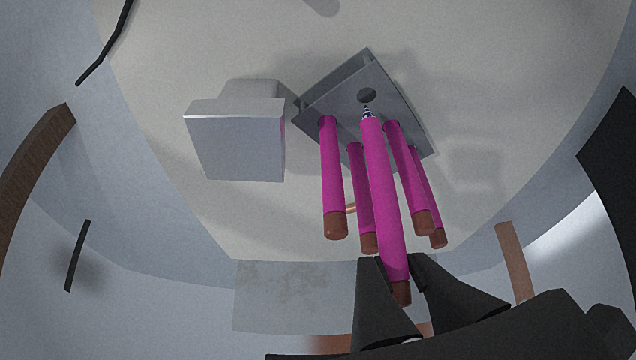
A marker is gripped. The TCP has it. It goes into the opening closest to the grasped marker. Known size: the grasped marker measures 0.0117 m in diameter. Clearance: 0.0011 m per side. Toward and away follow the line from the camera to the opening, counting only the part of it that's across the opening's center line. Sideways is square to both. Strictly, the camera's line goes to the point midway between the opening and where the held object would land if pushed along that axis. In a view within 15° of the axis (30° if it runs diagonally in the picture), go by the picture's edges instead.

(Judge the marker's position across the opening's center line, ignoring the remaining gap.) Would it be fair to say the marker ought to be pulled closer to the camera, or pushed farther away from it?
pushed
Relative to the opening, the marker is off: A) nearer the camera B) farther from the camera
A
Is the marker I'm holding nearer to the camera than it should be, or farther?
It's nearer than it should be.
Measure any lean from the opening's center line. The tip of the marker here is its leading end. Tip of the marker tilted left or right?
Right
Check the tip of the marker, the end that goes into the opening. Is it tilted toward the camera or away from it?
Toward the camera
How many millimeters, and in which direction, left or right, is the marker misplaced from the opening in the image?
2.7 mm, left
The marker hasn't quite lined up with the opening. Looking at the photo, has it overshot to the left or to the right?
It has overshot to the left.
